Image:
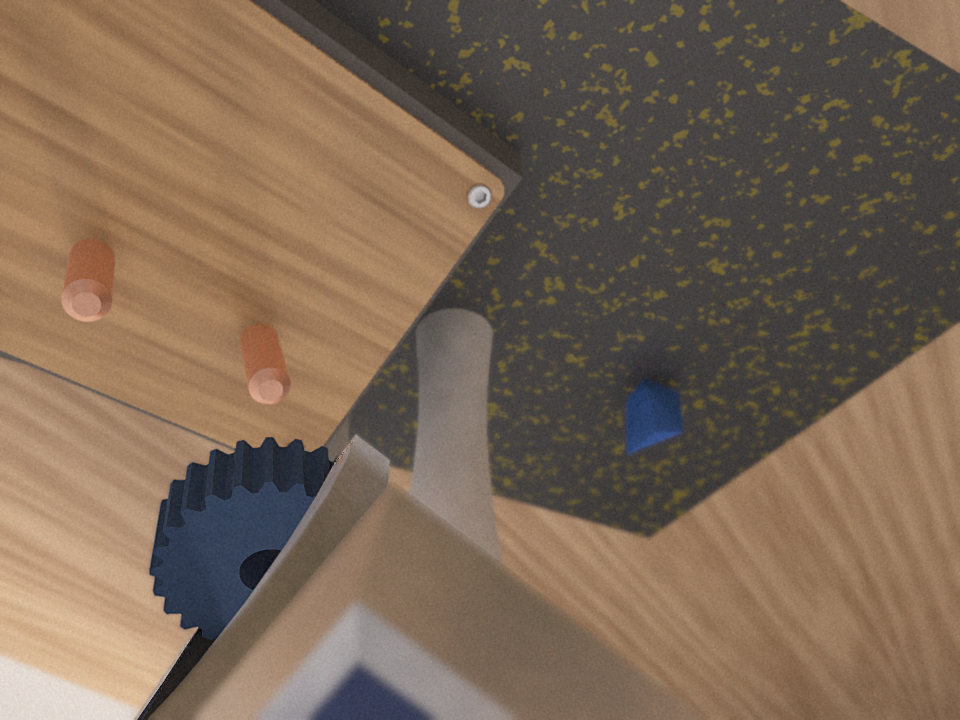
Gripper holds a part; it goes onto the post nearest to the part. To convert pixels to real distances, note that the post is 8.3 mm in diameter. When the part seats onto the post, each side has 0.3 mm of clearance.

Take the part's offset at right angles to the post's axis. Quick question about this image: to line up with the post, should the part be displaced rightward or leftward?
It should be displaced rightward.
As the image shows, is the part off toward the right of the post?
No
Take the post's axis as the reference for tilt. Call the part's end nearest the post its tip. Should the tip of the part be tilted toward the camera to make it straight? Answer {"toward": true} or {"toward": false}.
{"toward": false}
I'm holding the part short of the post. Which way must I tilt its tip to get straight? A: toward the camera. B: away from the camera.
B
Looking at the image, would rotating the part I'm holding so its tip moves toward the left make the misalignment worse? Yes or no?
No
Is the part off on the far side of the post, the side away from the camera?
Yes
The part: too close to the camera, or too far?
Too far
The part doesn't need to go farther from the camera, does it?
No, it doesn't.
